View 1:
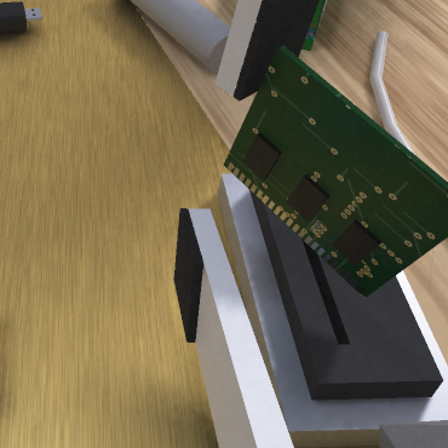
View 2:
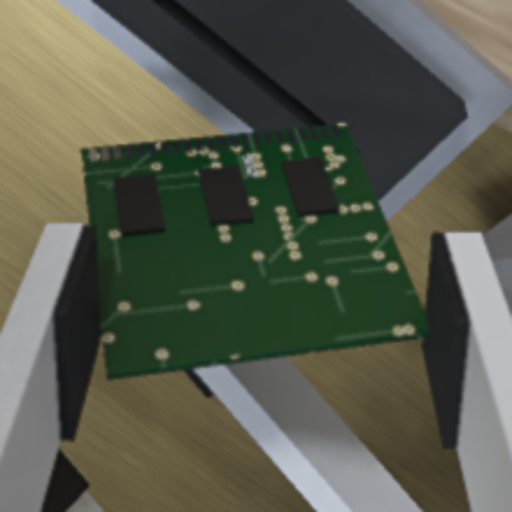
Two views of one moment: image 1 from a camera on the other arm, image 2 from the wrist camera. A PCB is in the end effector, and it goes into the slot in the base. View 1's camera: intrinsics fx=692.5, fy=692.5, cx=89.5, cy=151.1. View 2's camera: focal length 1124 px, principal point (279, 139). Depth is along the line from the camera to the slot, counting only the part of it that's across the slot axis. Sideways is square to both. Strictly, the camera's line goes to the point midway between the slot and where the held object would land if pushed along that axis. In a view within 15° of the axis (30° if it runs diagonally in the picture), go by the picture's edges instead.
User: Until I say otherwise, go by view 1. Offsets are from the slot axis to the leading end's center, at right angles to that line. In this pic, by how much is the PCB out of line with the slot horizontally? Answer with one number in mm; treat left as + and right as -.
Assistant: +8 mm
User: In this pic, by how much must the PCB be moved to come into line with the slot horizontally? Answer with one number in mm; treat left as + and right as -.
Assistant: -8 mm
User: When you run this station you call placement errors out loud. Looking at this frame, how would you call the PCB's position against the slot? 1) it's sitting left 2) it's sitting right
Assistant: 1
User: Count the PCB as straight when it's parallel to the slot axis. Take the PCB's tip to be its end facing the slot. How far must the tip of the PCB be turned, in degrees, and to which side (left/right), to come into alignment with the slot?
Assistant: 9.6 degrees, right
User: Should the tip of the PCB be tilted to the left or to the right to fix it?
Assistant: The tip should be tilted to the right.
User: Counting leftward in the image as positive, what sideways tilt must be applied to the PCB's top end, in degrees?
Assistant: 9.6°
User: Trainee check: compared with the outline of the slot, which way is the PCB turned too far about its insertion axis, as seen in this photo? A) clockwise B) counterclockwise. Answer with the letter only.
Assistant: B
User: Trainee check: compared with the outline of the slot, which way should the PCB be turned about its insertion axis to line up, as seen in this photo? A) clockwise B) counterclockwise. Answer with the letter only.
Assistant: A
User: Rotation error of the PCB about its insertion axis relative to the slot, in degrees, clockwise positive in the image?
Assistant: -39.4
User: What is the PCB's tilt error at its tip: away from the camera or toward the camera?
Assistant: The tip is off by 16.7° away from the camera.
